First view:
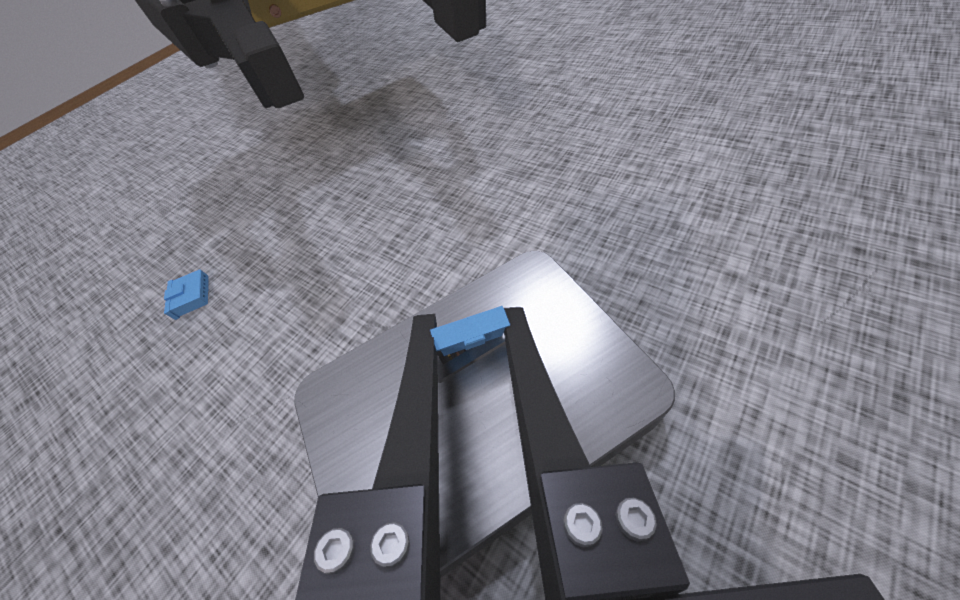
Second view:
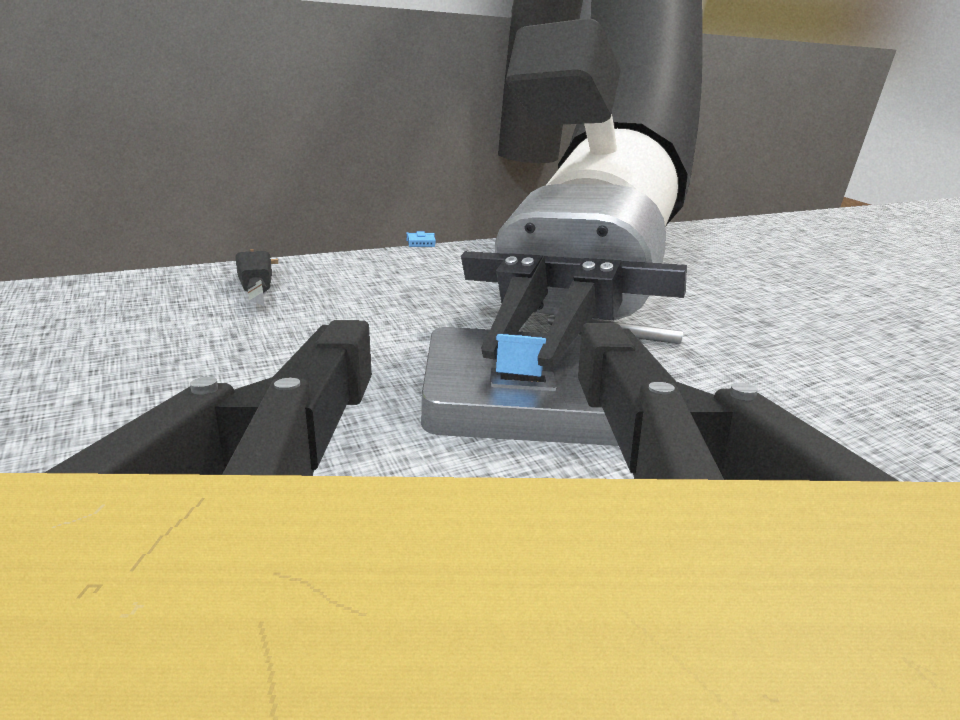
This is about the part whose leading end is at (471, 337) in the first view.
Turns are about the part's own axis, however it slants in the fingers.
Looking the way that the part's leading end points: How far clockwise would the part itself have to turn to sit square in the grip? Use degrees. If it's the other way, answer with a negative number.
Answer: +14
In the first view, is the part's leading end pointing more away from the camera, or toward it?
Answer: away
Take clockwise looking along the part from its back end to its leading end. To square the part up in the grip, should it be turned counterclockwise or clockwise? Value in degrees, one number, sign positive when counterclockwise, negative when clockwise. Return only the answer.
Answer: -14
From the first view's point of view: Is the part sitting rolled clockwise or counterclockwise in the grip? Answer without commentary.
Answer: counterclockwise
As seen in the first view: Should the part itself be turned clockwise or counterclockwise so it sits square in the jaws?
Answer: clockwise
